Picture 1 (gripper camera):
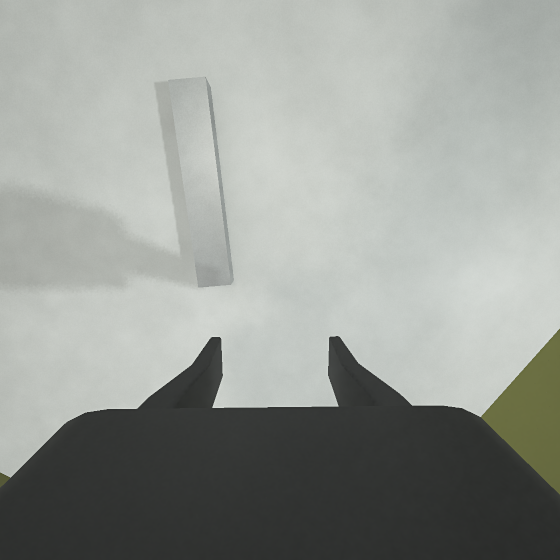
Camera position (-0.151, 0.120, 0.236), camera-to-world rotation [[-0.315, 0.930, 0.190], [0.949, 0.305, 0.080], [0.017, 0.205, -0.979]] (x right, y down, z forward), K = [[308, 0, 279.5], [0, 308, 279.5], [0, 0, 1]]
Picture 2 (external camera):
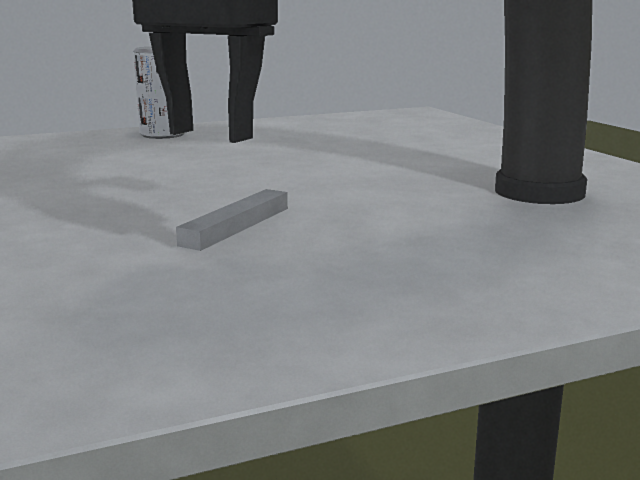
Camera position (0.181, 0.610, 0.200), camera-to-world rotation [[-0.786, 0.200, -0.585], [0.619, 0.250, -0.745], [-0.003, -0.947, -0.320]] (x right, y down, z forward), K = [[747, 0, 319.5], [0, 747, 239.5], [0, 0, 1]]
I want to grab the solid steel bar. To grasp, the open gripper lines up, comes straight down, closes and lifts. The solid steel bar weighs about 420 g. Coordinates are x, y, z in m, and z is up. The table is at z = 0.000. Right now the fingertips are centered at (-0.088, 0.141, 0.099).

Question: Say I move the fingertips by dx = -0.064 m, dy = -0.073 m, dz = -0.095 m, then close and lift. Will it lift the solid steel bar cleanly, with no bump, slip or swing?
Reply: Yes.

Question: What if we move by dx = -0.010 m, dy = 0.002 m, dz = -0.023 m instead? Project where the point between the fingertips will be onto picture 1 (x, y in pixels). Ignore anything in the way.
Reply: (283, 322)

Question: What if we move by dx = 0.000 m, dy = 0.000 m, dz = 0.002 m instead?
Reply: (275, 359)

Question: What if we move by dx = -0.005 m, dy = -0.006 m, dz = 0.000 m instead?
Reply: (267, 344)
